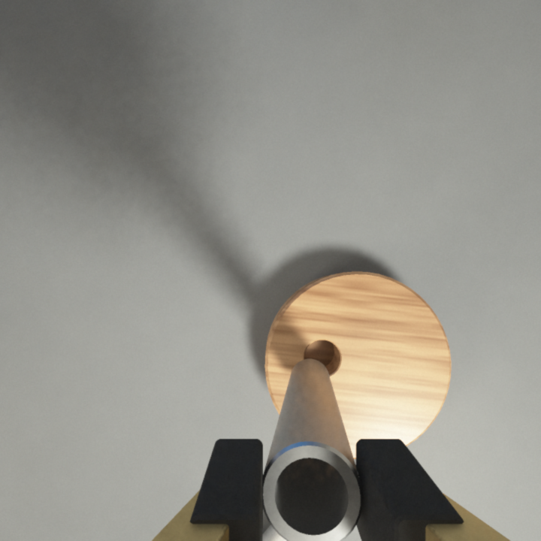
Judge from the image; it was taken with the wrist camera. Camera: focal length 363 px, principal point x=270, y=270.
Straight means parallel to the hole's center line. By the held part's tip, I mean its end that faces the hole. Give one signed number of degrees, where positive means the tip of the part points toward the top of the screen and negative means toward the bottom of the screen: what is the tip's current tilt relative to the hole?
-3.5
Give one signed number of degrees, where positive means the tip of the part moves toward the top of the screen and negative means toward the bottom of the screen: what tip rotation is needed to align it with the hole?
3.5
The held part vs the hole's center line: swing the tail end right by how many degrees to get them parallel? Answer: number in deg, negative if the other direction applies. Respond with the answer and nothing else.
+6.0
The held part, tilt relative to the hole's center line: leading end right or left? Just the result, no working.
Right
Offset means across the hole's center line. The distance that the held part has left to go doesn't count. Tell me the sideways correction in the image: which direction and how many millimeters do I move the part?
Right, 8.7 mm
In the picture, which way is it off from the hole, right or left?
left
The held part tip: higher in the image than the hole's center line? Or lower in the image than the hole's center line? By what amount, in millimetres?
7.6 mm lower
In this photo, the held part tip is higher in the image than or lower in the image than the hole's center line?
Lower
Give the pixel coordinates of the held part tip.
x=309, y=378
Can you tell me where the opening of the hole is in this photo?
x=322, y=358
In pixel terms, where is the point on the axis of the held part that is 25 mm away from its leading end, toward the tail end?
x=310, y=389
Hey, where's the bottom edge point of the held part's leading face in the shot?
x=309, y=398
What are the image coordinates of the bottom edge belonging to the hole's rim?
x=322, y=376
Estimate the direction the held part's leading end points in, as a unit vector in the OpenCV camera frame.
[0.11, 0.10, 0.99]
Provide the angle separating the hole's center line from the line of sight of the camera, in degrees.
13.8
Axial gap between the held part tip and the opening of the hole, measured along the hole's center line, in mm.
Hard to tell from nearly end-on: about 11 to 34 mm. A look from the side would help.
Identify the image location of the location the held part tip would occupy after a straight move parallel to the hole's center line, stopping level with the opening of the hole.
x=307, y=372
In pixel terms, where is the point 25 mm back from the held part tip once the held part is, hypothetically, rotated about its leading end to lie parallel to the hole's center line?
x=315, y=392
